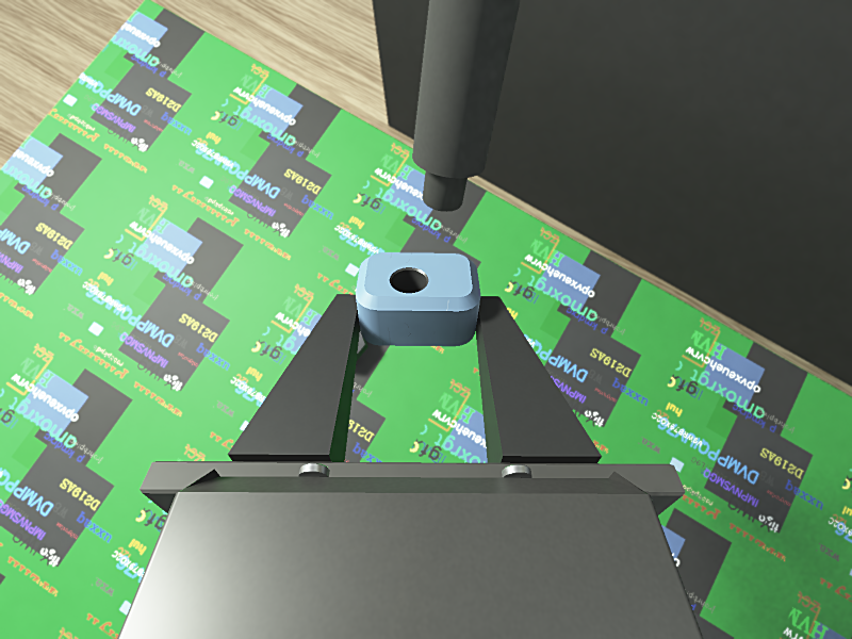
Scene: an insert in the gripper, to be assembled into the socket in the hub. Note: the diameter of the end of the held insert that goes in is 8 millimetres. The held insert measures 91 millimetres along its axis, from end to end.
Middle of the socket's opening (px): [409, 279]
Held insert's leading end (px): [442, 201]
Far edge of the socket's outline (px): [409, 268]
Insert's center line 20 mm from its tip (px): [460, 90]
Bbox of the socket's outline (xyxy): [391, 268, 426, 292]
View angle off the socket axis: 49°
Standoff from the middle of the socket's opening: 26.8 mm
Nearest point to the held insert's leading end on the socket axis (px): [408, 182]
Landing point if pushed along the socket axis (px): [436, 299]
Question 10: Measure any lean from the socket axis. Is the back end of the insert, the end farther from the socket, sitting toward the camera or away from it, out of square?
Away from it
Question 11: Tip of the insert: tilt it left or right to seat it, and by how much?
Right by 6°
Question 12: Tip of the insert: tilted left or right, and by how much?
Left by 6°
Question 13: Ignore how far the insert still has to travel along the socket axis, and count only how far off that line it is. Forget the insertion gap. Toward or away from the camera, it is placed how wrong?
Too much toward the camera
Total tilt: 6°
